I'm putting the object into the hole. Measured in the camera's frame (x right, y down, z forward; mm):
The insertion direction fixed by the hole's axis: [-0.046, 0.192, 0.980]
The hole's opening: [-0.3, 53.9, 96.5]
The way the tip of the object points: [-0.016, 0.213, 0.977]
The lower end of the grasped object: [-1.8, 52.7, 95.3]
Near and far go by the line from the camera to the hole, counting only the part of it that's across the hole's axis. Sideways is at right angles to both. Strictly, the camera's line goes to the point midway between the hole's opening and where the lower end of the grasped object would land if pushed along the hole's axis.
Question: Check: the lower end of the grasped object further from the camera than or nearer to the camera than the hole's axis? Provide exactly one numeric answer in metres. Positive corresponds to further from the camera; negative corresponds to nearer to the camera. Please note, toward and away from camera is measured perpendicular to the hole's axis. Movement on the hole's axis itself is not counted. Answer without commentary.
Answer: -0.001
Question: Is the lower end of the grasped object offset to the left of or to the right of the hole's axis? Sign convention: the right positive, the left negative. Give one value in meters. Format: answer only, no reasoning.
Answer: -0.001
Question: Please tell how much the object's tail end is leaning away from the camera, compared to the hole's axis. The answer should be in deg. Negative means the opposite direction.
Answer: -1.4
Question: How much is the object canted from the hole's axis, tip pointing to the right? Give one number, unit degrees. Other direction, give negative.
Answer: +1.6
